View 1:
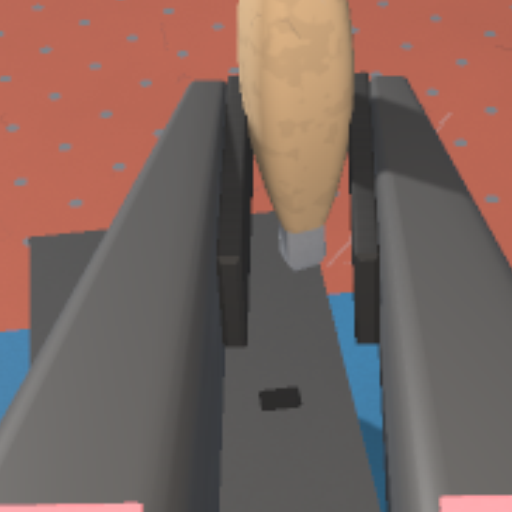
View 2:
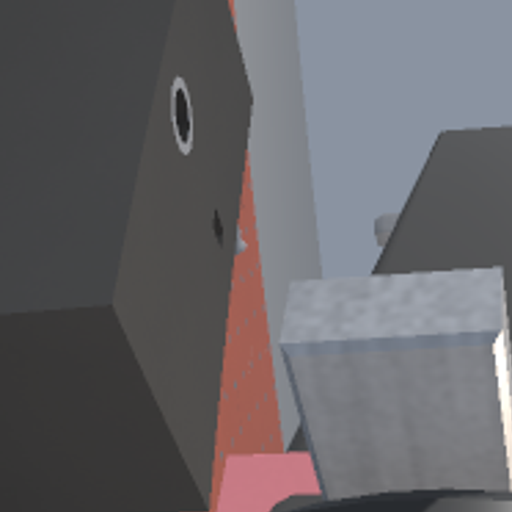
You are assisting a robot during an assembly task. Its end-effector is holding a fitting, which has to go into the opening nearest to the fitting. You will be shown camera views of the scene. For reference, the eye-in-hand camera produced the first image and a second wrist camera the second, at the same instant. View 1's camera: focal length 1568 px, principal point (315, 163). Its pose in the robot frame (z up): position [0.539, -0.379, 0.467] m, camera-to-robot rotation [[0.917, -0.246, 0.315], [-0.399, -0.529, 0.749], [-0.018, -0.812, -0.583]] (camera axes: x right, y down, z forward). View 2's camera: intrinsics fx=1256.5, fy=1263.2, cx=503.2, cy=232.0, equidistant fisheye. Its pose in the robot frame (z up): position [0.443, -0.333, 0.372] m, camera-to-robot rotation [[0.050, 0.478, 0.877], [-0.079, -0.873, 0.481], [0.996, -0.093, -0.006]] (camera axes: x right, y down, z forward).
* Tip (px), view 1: (303, 261)
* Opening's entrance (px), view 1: (280, 398)
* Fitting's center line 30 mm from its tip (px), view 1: (295, 42)
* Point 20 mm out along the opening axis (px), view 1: (274, 272)
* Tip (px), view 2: (376, 232)
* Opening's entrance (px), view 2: (218, 229)
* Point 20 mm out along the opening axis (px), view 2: (363, 215)
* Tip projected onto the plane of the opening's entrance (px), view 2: (223, 246)
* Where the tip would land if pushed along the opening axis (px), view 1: (306, 397)

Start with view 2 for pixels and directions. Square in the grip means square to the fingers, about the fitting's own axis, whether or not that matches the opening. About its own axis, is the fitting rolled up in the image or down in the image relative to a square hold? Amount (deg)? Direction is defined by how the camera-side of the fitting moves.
Down, 20.8 deg

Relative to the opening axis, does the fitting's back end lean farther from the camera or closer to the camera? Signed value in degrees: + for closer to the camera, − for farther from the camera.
2.2

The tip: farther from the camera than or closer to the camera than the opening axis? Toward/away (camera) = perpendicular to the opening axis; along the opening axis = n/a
Farther

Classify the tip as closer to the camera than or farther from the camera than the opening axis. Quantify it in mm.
Farther, 2 mm

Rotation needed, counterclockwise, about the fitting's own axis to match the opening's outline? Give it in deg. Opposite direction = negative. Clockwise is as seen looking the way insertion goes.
-12.5

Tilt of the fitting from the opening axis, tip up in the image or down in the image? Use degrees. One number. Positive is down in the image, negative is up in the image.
-1.3
